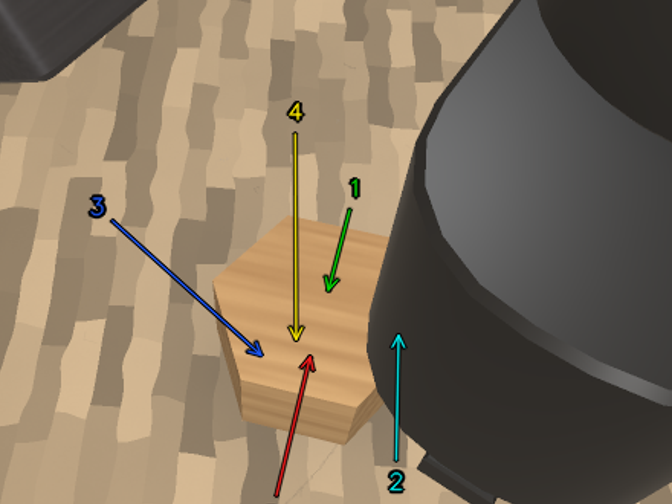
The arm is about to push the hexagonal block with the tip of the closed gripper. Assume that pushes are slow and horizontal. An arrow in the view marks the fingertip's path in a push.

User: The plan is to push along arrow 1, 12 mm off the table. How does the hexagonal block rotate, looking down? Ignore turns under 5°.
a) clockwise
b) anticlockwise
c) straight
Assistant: c

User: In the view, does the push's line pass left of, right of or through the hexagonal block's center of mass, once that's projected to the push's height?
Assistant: Through it

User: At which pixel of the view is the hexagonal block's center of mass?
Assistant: (316, 329)

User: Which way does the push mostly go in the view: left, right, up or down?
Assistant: down

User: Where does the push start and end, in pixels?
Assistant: From (349, 209) to (328, 290)
